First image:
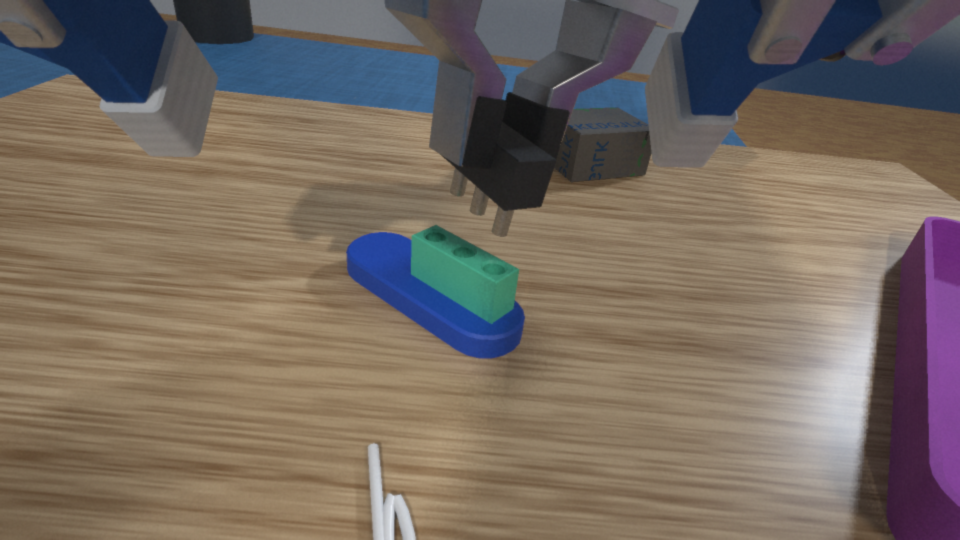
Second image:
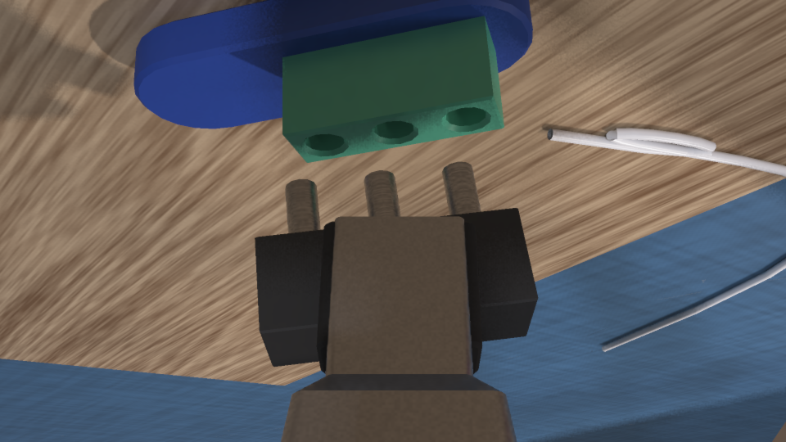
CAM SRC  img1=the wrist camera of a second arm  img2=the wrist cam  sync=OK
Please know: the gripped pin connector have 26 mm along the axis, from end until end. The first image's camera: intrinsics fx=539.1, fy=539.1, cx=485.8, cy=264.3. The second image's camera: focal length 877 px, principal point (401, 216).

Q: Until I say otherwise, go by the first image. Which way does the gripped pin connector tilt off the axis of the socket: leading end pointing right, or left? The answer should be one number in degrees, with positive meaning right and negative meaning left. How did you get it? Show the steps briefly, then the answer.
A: Leading end at (477, 211)
10 mm back along its center line: (484, 182)
If it were straight, that would be at (480, 181)
The difference has a component of 4.7 px right
At about 3.43 px/mm, that's 4.7 / 3.43 = 1.4 mm
Its tail end leans asin(1.4 / 10) = 8° that way, so its leading end points left
=> -8

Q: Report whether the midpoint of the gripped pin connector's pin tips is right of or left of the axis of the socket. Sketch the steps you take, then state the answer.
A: Leading end at (477, 211), socket at (463, 250)
Gap along the axis ≈ 10.8 mm
Pushed straight in, it lands at (474, 242)
Its miss has a component of 9.5 px right
Scale that way ≈ 3.25 px/mm
Offset = 9.5 / 3.25 = 2.9 mm
=> Right

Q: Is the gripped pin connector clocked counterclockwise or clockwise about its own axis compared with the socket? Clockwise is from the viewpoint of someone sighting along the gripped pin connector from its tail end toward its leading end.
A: Clockwise

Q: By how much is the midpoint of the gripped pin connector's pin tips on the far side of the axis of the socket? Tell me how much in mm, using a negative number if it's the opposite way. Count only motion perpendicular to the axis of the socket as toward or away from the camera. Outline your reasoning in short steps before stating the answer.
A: The first image: leading end at (477, 211), socket at (463, 250)
The second image: leading end at (379, 178), socket at (394, 133)
Let g be the gap along the axis, d the offset away from the first image's camera, and s the offset to the right in the first image
s ≈ 2.9 mm
In the first image it looks 12.0 mm out along the axis: 0.85 g + 0.53 d - 0.01 s = 12.0
In the second image it looks 6.8 mm out along the axis: 0.88 g - 0.28 d - 0.38 s = 6.8
Solving: g = 10.7 mm, d = 5.5 mm
=> 5.5
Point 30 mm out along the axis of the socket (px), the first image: (471, 157)
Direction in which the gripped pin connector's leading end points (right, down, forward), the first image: [-0.23, 0.82, 0.53]
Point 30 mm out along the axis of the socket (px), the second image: (404, 309)
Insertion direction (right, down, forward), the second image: [-0.05, -0.92, 0.39]
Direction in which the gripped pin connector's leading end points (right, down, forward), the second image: [-0.13, -0.86, 0.50]
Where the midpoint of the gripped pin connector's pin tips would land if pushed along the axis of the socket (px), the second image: (376, 116)
